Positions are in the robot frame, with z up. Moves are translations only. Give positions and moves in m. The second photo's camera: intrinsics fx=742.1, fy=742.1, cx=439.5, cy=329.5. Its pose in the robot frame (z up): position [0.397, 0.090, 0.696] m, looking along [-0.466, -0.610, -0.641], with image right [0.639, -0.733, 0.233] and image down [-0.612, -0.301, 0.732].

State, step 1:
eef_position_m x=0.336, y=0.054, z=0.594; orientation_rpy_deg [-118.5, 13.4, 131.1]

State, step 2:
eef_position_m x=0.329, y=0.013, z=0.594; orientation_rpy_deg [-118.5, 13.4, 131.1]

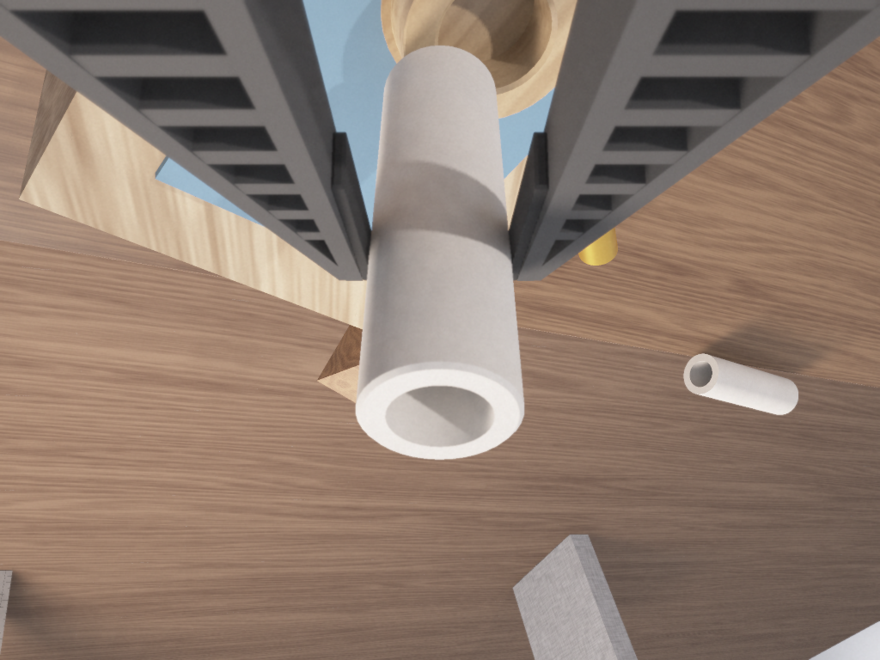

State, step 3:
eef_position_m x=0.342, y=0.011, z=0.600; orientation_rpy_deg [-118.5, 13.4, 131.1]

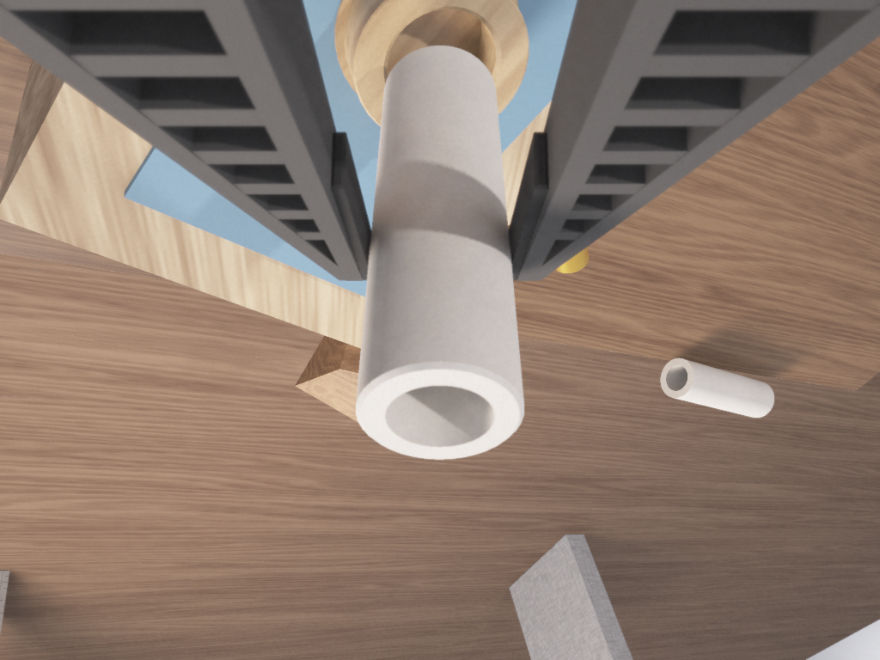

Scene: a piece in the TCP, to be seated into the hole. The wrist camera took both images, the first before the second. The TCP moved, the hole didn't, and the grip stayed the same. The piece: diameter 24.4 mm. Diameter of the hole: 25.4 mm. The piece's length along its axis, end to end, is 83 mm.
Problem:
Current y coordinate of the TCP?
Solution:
0.011 m

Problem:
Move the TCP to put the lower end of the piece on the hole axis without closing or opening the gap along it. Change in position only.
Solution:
x=0.003, y=-0.002, z=0.000

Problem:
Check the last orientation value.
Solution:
[-118.5, 13.4, 131.1]

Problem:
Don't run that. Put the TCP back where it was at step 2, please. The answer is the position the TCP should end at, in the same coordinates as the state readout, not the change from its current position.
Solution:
x=0.329, y=0.013, z=0.594
